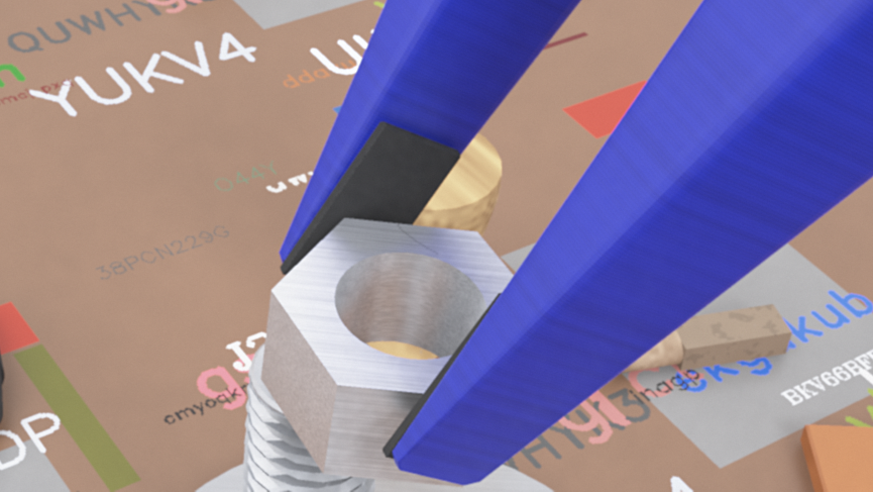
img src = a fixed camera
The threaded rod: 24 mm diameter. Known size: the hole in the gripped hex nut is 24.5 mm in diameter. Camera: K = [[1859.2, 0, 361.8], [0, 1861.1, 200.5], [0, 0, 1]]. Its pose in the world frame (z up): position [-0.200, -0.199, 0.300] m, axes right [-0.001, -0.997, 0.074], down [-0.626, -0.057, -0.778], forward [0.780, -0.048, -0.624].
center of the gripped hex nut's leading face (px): x=394, y=393
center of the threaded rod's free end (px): x=318, y=369
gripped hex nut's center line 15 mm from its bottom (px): x=406, y=328
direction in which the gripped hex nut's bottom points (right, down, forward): [-0.12, 0.76, 0.64]
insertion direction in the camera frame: [-0.07, 0.78, 0.62]
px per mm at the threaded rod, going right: 5.9
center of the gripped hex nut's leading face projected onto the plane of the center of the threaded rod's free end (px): x=392, y=410
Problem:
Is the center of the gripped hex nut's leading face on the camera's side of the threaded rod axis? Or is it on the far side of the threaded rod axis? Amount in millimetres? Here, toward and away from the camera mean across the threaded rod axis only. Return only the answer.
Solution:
7.8 mm to the camera's side
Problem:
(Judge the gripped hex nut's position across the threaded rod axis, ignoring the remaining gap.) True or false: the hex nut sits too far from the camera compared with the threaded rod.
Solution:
False
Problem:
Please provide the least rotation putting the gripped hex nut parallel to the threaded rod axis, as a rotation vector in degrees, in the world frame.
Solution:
[-3, 1, 0]
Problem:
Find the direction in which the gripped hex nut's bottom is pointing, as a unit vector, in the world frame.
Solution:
[0.03, 0.05, -1.00]
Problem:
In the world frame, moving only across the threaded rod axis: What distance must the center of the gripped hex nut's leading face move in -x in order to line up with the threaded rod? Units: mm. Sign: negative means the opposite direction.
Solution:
-8.7
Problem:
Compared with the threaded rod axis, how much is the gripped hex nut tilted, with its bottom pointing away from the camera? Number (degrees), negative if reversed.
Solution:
1.3
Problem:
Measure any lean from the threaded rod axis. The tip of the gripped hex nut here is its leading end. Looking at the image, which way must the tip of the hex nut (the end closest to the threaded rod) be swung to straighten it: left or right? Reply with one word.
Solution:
right
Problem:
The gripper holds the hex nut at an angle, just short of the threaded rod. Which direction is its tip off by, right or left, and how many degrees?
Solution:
Left, 2.7 degrees
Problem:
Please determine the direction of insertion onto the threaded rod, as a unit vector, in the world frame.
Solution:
[0.00, 0.00, -1.00]
